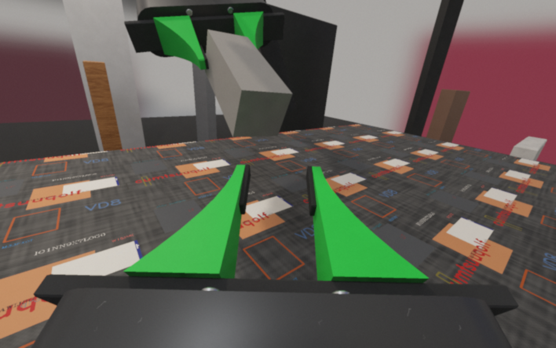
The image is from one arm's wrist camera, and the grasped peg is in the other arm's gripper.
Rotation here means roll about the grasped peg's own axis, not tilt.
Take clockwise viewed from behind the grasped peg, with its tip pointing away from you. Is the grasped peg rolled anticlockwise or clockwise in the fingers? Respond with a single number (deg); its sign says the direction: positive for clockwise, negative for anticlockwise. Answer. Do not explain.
-13.8

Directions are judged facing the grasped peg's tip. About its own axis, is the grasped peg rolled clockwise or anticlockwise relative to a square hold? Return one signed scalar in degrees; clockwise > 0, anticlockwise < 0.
+13.8

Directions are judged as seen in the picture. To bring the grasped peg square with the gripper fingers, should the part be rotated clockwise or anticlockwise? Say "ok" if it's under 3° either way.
Anticlockwise
